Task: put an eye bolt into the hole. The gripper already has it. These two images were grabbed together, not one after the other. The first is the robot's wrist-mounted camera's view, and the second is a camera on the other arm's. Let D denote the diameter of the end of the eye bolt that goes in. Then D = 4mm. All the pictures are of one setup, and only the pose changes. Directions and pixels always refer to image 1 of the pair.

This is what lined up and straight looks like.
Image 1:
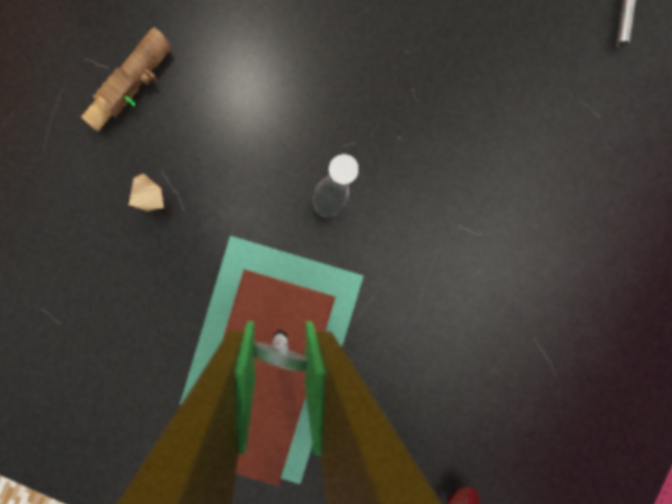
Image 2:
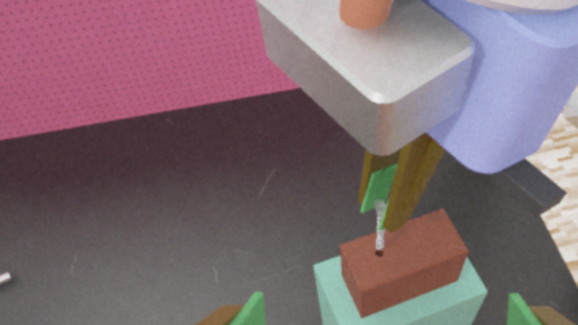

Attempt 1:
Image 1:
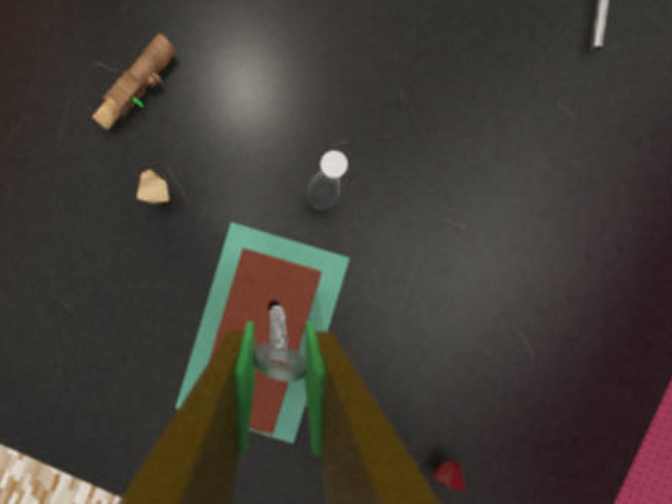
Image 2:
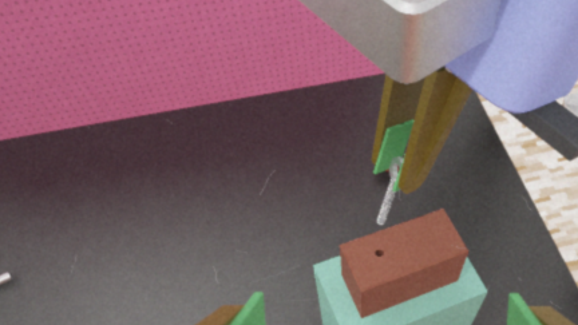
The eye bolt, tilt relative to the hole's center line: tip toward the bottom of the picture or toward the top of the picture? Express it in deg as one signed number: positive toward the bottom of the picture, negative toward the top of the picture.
-17
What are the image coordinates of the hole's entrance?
[274, 307]

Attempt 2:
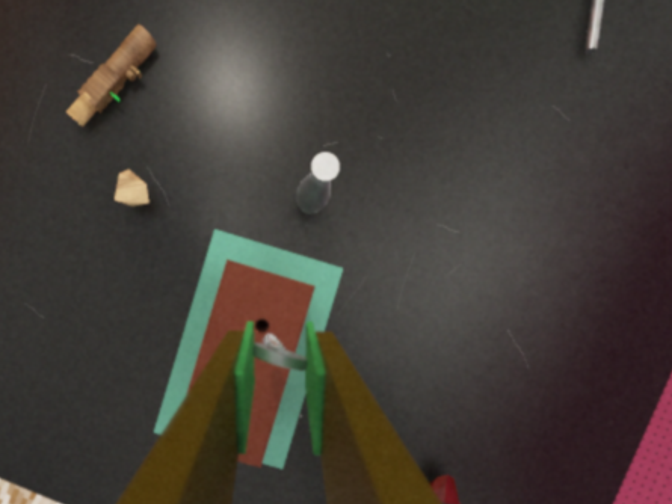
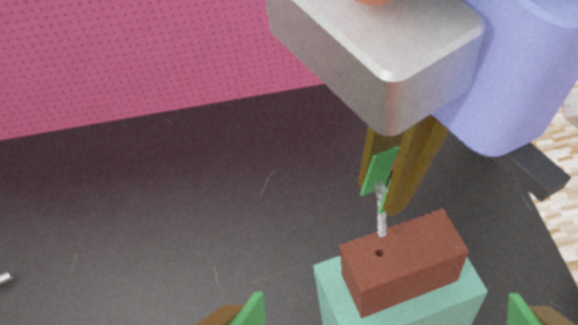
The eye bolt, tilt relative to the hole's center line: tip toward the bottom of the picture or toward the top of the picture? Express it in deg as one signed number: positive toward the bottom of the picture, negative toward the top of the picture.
0
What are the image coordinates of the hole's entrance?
[262, 325]

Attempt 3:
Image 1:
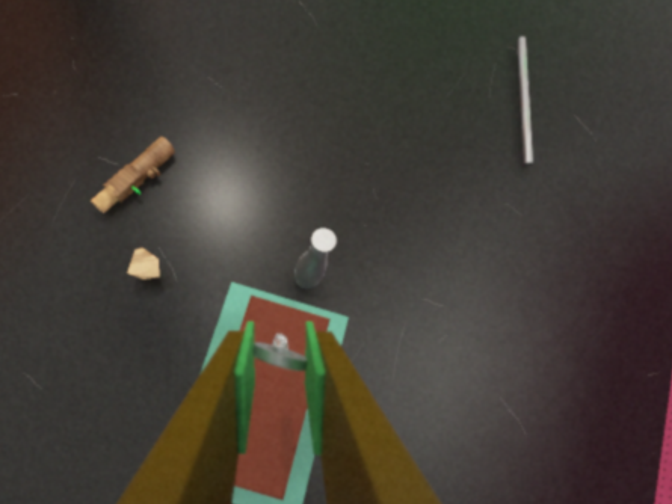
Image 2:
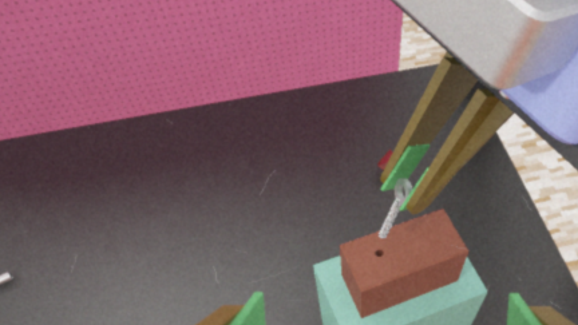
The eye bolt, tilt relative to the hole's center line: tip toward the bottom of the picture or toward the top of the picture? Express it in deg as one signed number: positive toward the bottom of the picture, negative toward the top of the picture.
-15
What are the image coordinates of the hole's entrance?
[283, 354]

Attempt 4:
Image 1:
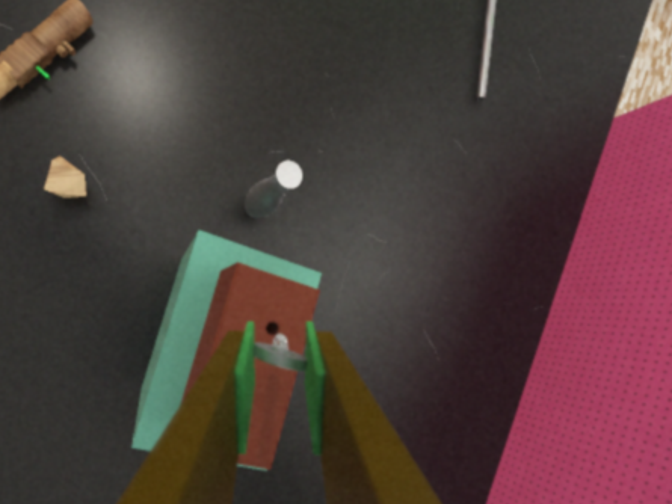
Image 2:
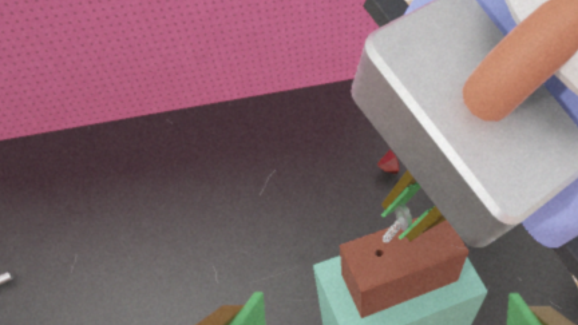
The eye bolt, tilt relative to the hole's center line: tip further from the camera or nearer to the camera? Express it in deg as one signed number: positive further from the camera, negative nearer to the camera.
17
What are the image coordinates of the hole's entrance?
[272, 328]

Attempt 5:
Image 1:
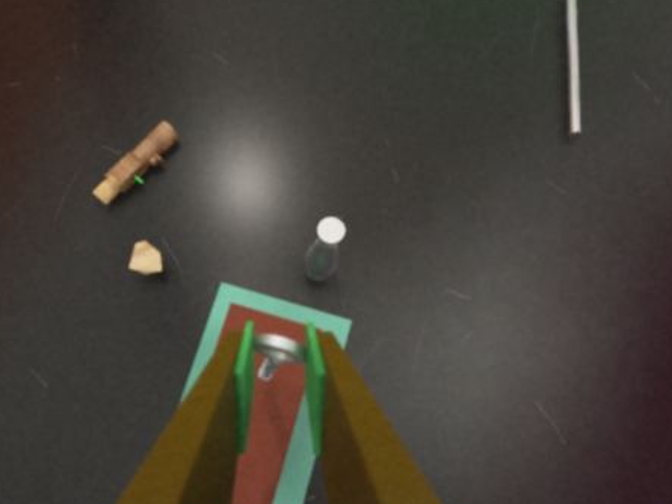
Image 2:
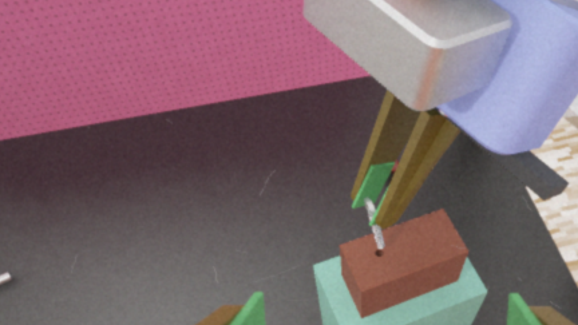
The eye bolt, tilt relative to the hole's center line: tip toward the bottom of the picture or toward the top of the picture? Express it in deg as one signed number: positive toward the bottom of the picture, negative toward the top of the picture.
7
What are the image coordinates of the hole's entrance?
[265, 370]
